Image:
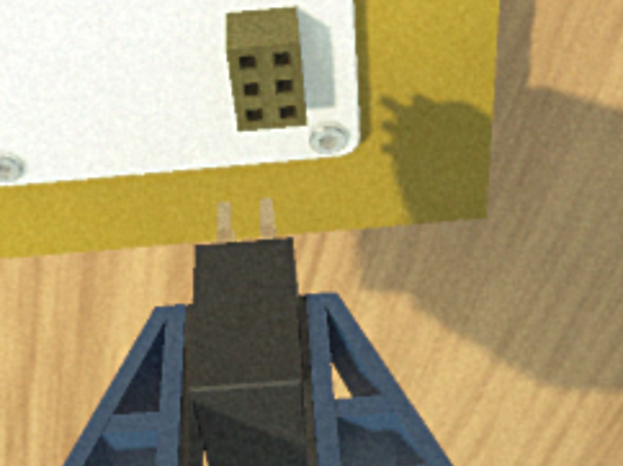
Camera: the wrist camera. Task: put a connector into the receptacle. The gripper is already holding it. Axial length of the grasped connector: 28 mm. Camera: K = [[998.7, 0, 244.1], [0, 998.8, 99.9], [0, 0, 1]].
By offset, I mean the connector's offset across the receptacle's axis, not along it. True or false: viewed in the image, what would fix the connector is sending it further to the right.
True

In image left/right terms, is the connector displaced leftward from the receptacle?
Yes

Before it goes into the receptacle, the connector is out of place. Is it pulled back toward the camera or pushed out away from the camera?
Pulled back

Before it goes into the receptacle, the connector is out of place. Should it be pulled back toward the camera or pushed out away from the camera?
Pushed out
